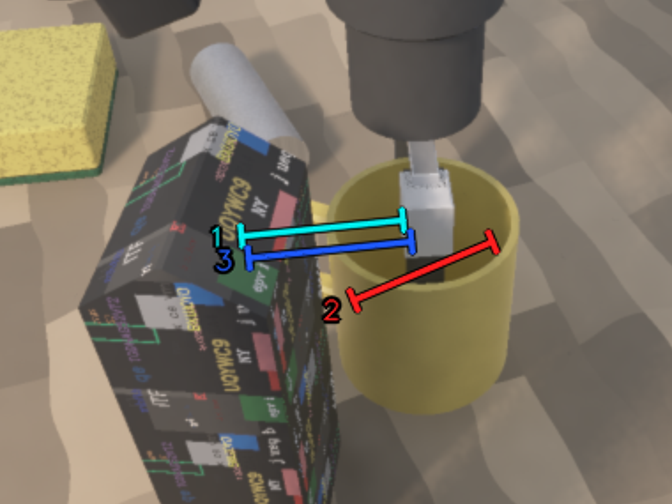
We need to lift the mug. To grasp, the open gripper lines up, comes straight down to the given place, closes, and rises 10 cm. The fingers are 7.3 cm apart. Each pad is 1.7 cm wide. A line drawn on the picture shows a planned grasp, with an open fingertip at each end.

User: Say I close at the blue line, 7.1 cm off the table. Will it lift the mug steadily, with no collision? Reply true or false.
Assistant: true
